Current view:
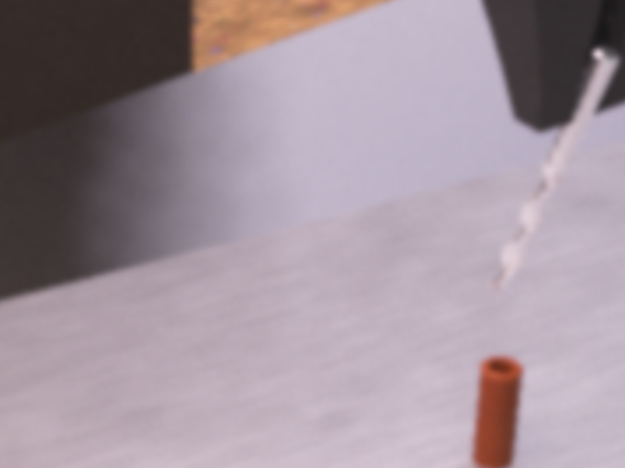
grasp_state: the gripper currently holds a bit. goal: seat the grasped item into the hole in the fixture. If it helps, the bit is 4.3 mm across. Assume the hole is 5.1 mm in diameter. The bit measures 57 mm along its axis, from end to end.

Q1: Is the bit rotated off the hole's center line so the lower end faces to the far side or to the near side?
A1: far side
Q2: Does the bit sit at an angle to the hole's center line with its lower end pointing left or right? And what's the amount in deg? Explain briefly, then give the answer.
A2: Lower end at [498, 286]
50 mm back along its center line: [593, 84]
If it were straight, that would be at [521, 50]
The difference has a component of 74.2 px right
At about 5.67 px/mm, that's 74.2 / 5.67 = 13.1 mm
Its upper end leans asin(13.1 / 50) = 15° that way, so its lower end points left
Answer: 15 deg left
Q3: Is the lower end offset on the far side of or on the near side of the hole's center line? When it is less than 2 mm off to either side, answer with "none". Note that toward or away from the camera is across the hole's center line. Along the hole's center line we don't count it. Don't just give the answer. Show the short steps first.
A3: Lower end at [498, 286], hole at [502, 365]
Gap along the axis ≈ 18.1 mm
Pushed straight in, it lands at [491, 363]
Its miss has a component of 0.8 px to the far side
Scale that way ≈ 2.55 px/mm
Offset = 0.8 / 2.55 = 0.3 mm
Answer: none
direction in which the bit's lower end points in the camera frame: [-0.19, 0.73, 0.66]
